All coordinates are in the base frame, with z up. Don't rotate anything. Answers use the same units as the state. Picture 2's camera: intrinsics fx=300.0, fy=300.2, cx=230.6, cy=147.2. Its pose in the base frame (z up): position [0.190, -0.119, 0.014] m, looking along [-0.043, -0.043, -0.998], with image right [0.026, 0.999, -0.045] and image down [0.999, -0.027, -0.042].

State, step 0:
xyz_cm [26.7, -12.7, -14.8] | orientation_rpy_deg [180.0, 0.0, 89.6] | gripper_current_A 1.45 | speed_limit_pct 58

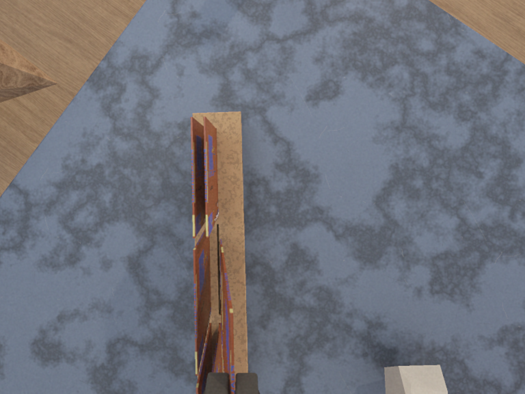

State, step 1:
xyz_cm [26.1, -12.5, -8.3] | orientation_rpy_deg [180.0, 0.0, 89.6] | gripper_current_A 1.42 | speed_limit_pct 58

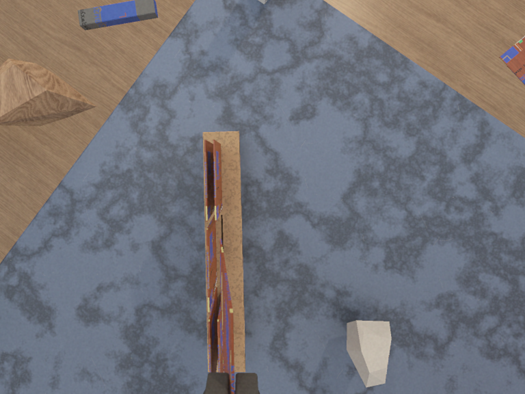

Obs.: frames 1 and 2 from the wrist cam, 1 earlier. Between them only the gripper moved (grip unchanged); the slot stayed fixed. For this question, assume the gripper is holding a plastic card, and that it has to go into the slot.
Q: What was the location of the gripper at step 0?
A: [26.7, -12.7, -14.8]
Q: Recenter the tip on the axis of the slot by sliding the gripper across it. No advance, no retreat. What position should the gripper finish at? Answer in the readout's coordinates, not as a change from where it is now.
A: [26.1, -13.0, -8.3]
